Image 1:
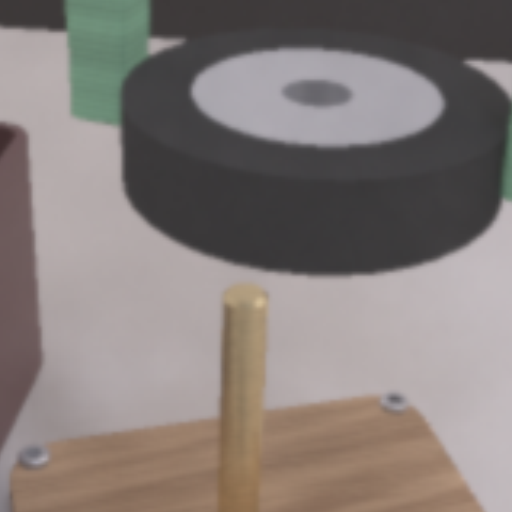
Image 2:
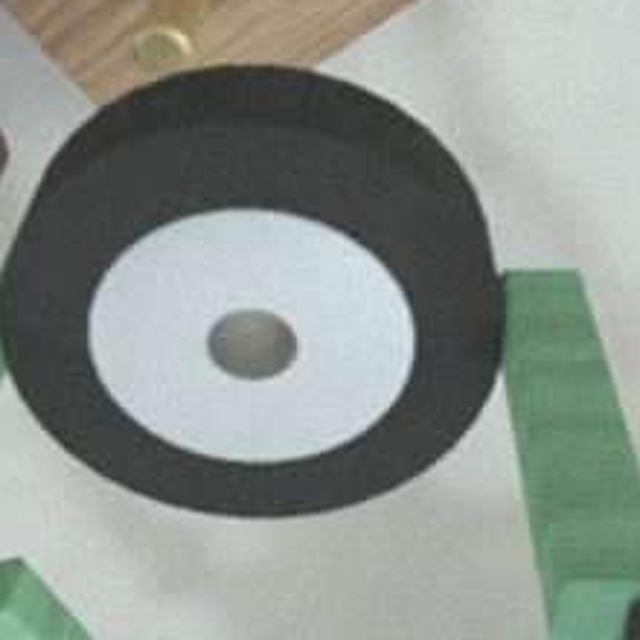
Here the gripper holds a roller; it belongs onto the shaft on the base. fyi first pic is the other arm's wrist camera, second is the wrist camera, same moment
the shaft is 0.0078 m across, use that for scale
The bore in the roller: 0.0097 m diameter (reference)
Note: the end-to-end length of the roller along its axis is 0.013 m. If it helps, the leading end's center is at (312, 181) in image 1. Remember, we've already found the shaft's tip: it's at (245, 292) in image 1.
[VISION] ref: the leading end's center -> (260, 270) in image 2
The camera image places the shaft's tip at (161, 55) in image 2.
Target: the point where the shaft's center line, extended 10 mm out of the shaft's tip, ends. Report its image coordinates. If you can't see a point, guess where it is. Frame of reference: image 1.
(247, 239)
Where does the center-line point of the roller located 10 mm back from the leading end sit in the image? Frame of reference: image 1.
(316, 116)
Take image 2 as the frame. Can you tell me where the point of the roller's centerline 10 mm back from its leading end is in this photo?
(254, 325)
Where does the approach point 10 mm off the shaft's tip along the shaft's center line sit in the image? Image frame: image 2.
(150, 90)
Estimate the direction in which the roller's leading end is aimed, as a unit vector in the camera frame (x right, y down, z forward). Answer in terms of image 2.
[0.00, -0.55, 0.84]
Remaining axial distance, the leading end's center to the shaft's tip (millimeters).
29.3 mm
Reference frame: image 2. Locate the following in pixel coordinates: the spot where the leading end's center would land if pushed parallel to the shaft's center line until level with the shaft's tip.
(273, 144)
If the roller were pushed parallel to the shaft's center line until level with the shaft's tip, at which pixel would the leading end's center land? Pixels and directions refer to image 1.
(301, 353)
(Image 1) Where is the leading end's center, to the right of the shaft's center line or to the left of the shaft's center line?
Right
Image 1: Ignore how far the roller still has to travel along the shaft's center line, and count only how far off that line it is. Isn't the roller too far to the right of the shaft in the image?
Yes
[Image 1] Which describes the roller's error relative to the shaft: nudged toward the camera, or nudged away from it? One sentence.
It's nudged toward the camera.
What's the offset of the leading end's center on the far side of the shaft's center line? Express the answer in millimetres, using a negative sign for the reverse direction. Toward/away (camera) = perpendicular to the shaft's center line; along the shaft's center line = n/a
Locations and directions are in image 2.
9.5
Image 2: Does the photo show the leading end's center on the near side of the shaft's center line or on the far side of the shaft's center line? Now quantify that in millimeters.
9.5 mm to the far side
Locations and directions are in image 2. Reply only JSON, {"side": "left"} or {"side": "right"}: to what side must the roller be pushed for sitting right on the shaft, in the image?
{"side": "left"}
